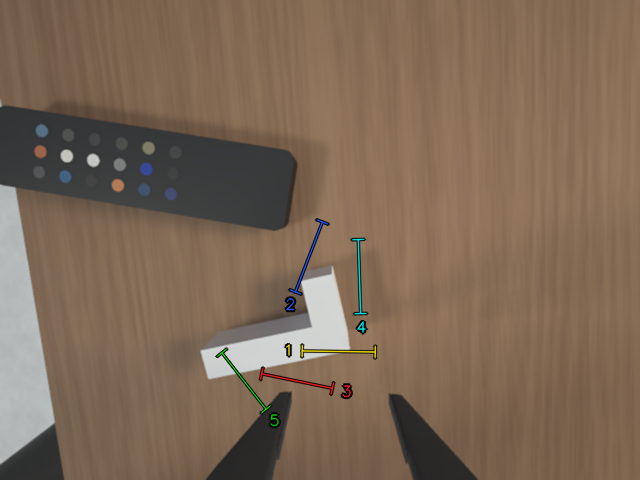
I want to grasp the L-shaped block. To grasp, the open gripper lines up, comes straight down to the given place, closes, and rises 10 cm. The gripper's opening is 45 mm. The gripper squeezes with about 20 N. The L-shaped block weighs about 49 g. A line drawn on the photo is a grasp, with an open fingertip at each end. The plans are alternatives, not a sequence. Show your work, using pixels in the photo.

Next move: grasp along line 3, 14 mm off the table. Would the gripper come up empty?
Open fingertips: (261, 373) and (332, 388)
Way in: clear.
Between the pads: nothing. They close 8 mm to the side of it.
Answer: Yes.

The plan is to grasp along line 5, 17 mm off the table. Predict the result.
Open fingertips: (221, 352) and (266, 409)
Way in: a finger hits the L-shaped block at (211, 362).
Answer: A finger hits the L-shaped block on the way in.
